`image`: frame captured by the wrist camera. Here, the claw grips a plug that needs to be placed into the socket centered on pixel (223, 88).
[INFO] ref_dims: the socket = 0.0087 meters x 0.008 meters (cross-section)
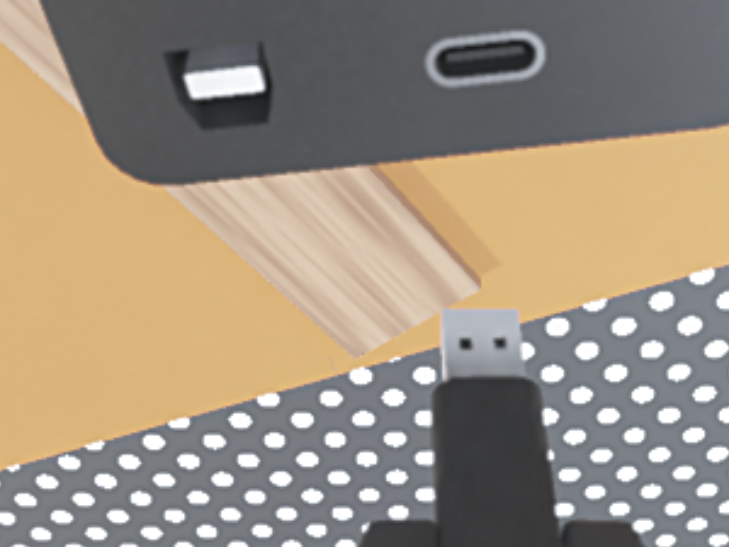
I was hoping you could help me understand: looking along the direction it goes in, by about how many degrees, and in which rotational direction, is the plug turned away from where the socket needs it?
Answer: 8° clockwise
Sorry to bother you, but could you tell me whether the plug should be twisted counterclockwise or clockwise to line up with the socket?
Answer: Counterclockwise
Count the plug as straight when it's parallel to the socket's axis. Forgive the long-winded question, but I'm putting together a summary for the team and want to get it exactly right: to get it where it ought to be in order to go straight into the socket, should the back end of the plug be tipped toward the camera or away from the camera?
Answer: Away
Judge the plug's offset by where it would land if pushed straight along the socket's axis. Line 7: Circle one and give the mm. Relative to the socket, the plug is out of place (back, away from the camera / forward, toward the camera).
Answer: Back, away from the camera, 27 mm
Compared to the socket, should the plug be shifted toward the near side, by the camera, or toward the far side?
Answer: Toward the near side, 27 mm.
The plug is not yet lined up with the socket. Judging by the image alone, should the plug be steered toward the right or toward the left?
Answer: Toward the left
